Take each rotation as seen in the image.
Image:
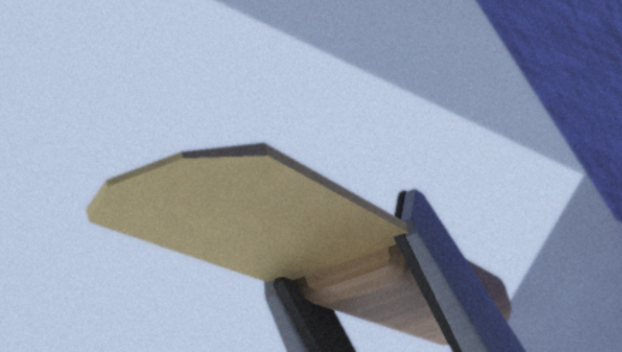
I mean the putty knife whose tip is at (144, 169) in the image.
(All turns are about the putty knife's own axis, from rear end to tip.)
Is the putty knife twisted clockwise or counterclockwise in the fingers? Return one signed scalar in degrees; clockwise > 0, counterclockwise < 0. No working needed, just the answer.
5

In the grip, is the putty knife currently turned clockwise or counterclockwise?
clockwise
